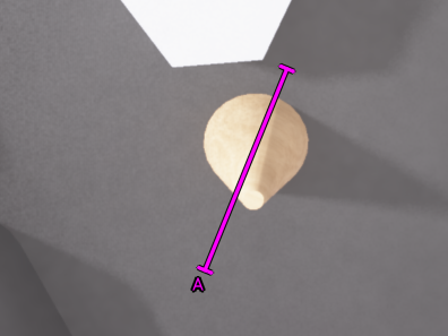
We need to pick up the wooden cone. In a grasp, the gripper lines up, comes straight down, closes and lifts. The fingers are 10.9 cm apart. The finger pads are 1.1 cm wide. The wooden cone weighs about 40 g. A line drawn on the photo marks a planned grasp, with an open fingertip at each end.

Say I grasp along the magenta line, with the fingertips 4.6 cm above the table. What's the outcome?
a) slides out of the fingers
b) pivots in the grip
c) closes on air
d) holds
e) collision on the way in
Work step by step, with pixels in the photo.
Open fingertips: (204, 270) and (286, 68)
Way in: clear.
The fingers overlap it by 2.2 cm from their tips.
Width at the pads: 2.2 cm
Once gripped, the pads press on it about 20° from head-on.
Weight: about 40 g
Center of mass: (255, 157), 0.5 cm horizontally from the middle of where it's gripped
The pads can hold that.
Answer: d
